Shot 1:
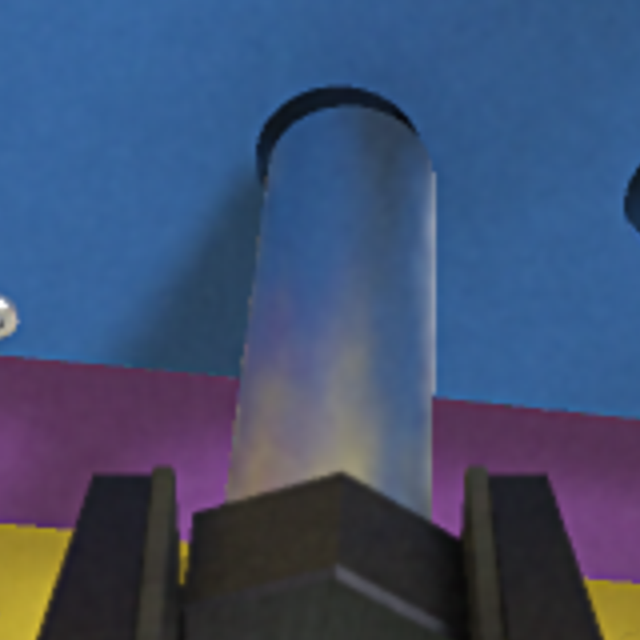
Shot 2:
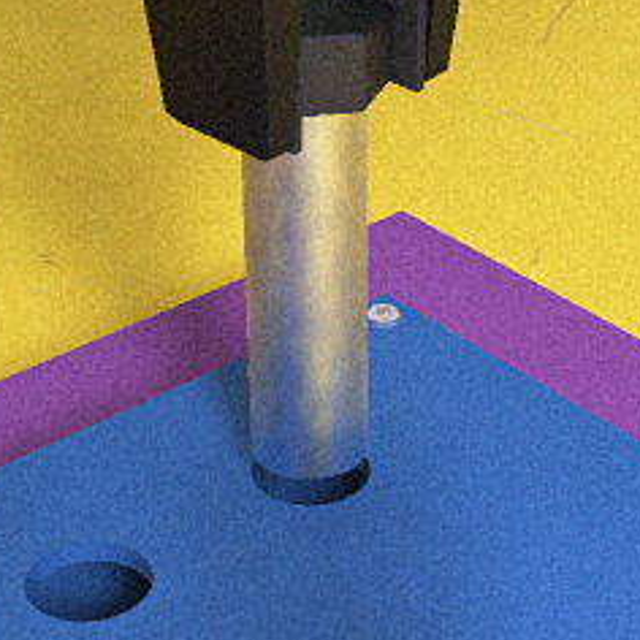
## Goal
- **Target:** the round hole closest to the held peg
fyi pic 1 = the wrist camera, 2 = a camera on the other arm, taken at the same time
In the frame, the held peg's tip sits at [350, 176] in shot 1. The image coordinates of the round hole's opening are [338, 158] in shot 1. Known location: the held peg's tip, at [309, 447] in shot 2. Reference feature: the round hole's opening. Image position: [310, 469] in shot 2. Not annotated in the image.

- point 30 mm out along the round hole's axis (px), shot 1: [335, 364]
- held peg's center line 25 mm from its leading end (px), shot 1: [338, 360]
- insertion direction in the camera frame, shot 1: [0.02, -0.68, 0.73]
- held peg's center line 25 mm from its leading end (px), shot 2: [306, 266]
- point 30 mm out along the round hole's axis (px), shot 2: [308, 261]
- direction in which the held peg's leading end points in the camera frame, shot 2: [-0.01, 0.86, 0.51]
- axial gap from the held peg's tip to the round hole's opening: 4.3 mm
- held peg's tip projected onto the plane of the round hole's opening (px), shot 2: [310, 476]
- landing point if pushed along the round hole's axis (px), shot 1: [350, 150]
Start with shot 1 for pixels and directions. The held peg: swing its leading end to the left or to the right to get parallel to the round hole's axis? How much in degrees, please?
2 deg left
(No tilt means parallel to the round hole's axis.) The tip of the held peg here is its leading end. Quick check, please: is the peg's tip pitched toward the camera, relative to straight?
Yes
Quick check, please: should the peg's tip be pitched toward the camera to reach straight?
No
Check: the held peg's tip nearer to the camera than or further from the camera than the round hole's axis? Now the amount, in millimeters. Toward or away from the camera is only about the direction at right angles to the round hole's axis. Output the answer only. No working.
0.9 mm nearer
